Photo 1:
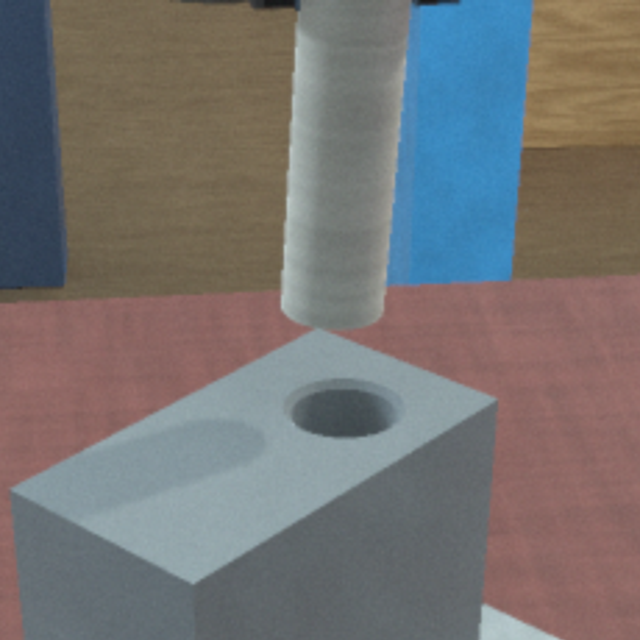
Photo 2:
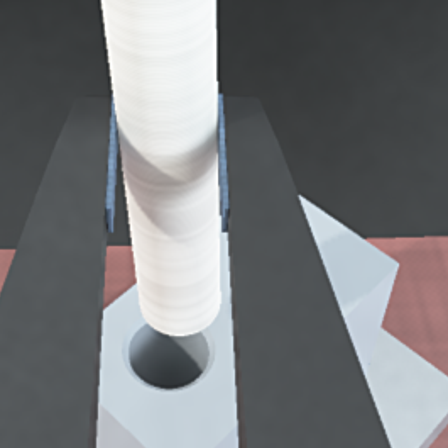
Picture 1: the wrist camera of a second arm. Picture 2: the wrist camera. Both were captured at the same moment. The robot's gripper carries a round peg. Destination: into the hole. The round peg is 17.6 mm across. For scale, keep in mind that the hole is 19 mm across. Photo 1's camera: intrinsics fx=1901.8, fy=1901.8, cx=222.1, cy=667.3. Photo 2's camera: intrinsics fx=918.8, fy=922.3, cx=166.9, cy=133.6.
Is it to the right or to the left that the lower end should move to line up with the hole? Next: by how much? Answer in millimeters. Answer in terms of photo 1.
right, 2.4 mm

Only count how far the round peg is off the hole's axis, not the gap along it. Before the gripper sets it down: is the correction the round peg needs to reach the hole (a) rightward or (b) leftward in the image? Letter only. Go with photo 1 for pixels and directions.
a

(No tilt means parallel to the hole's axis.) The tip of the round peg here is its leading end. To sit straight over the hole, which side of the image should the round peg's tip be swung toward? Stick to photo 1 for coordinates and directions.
Right

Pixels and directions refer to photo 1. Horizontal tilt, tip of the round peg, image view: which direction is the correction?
Right

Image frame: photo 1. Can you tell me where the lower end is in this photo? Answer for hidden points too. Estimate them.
[332, 307]

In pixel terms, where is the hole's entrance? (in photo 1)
[343, 407]

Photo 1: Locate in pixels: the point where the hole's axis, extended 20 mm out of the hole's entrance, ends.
[346, 304]

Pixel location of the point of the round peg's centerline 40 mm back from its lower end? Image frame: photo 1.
[349, 77]

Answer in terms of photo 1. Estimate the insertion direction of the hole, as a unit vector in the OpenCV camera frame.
[0.02, 0.80, 0.60]

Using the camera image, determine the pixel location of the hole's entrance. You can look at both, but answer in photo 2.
[168, 349]

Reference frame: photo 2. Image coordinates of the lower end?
[180, 300]

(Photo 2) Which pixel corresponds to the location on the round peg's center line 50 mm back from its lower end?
[168, 141]

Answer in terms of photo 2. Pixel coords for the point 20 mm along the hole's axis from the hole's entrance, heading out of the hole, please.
[168, 299]

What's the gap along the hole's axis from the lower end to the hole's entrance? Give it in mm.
19.5 mm

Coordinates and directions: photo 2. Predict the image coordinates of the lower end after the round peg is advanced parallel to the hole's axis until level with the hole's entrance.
[179, 349]

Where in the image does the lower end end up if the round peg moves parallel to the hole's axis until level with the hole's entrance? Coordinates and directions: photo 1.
[330, 407]
